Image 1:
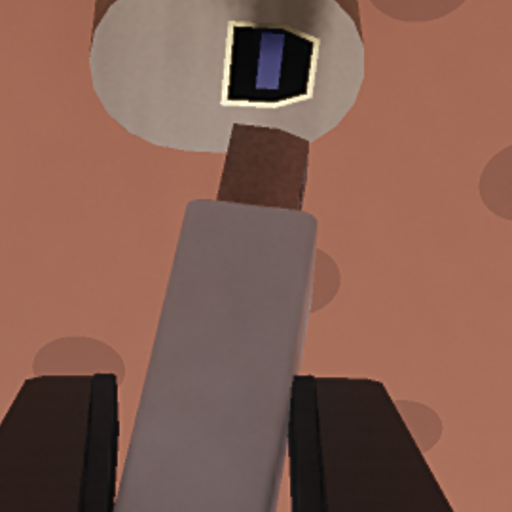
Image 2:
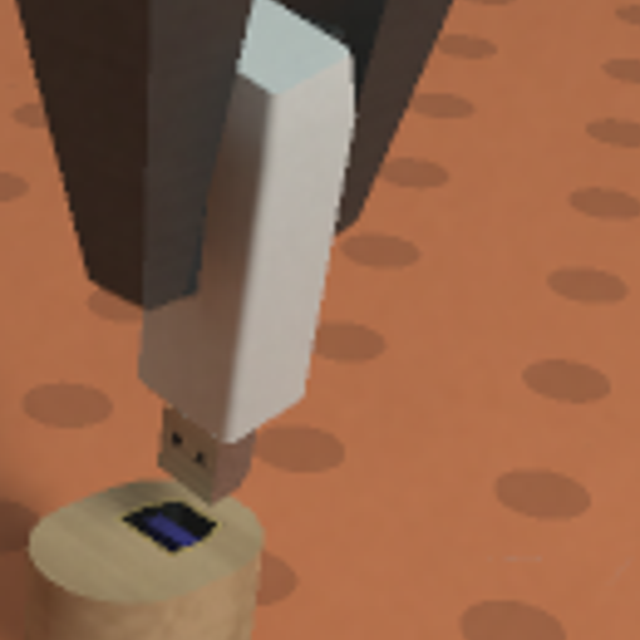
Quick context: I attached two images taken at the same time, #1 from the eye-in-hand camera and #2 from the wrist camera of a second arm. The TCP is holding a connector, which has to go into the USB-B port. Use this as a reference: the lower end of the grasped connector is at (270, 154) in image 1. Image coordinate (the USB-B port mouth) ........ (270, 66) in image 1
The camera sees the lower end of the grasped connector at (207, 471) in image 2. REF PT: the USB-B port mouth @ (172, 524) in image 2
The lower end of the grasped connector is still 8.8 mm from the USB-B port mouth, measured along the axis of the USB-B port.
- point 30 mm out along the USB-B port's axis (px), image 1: (279, 265)
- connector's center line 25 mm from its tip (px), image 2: (233, 289)
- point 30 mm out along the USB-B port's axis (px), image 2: (195, 274)
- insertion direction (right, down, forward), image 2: [-0.04, 0.79, 0.62]
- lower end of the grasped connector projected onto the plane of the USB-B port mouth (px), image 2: (200, 541)
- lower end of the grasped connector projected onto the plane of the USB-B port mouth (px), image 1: (268, 102)
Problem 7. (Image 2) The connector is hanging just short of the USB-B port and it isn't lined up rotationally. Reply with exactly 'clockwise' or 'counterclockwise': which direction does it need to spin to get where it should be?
clockwise
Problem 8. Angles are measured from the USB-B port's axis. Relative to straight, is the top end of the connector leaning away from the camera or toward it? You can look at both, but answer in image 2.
It leans 14.1 degrees toward the camera.
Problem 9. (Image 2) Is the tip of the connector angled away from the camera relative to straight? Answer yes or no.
yes
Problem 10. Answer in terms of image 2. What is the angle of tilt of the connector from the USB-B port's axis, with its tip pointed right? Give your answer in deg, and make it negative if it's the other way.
-1.5
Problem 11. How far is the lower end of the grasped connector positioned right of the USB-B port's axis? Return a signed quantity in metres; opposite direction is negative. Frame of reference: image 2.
0.003
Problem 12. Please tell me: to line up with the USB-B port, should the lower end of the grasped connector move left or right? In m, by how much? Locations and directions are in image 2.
0.003 m left
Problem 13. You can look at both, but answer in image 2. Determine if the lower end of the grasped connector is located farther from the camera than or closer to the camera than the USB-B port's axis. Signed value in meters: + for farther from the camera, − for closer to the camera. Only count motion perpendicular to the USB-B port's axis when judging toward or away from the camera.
-0.003
